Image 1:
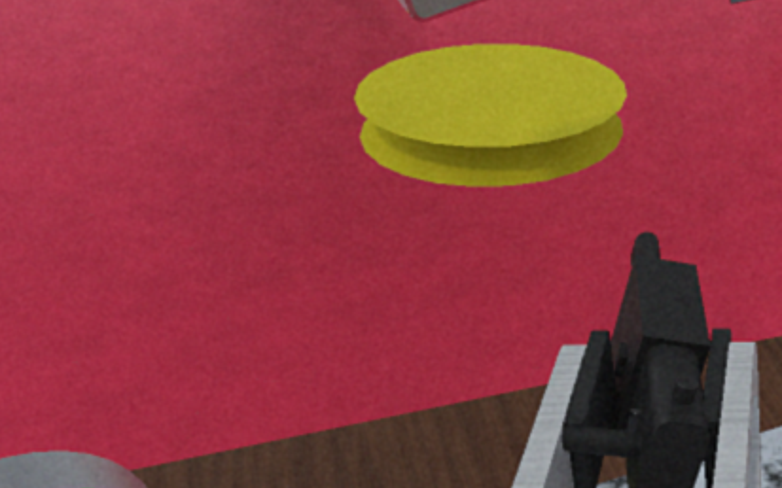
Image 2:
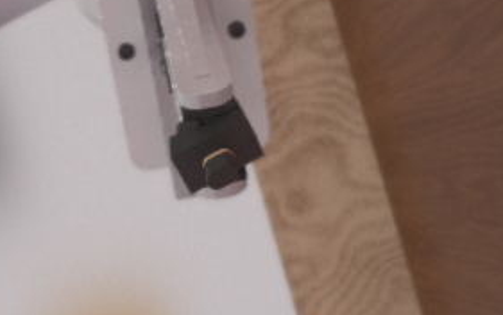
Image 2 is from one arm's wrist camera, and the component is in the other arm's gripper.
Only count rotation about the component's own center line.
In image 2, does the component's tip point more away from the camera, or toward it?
toward
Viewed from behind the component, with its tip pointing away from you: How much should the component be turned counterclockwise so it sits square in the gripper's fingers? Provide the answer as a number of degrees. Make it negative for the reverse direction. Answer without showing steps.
19
